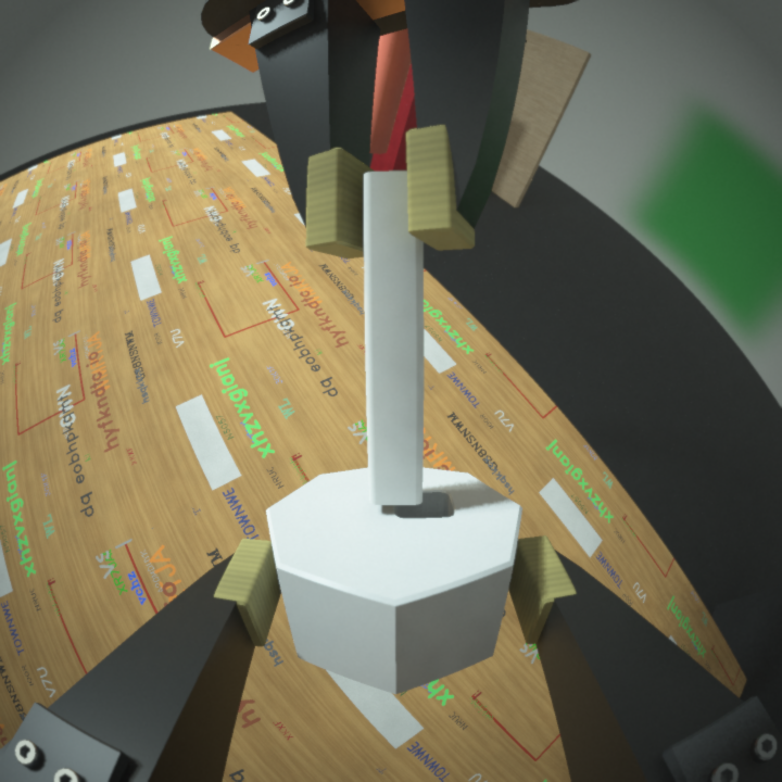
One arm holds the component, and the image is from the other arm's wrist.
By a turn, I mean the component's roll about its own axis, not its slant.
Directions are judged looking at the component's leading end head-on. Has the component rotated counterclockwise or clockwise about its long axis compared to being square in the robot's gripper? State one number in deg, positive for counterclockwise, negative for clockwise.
-24
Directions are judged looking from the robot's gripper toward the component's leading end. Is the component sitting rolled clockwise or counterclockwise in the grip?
counterclockwise
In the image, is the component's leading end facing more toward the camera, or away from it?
away
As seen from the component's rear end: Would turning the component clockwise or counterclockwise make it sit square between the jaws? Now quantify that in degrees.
clockwise, 24 degrees
